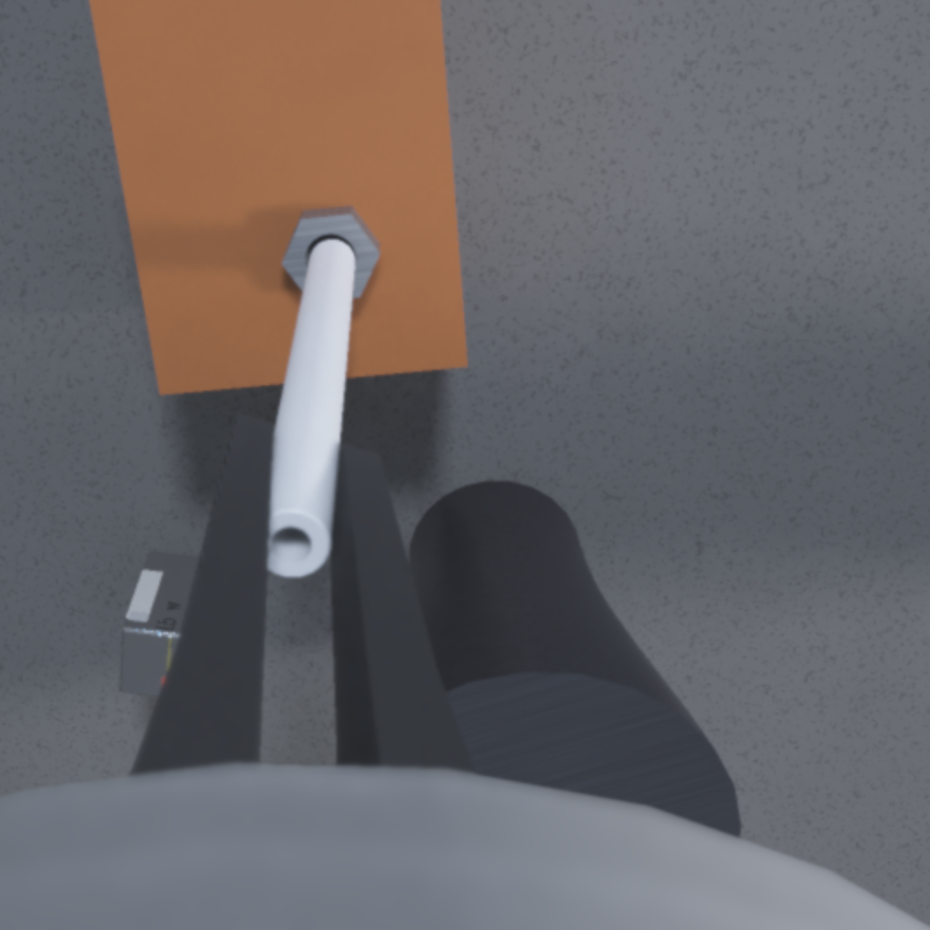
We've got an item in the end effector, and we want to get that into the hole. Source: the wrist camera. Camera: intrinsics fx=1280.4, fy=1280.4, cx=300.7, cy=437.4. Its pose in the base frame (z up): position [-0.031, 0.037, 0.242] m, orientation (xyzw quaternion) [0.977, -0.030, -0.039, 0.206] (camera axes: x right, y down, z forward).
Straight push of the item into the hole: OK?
Yes. It's lined up and straight, so push it straight in.

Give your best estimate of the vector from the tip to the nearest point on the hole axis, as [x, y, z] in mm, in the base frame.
[-0.4, -0.1, 0.0]

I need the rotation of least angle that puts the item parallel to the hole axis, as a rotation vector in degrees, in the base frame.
[0, 0, 0]

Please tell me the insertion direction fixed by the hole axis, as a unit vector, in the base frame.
[0.00, 0.00, -1.00]
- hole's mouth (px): (330, 258)
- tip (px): (332, 261)
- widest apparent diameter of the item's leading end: 45 px
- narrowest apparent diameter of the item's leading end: 43 px
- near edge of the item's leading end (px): (335, 240)
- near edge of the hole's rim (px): (334, 234)
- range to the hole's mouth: 22.7 cm
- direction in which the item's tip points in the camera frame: [0.06, -0.40, 0.91]
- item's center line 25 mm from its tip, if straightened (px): (325, 306)
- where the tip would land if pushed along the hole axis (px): (332, 258)
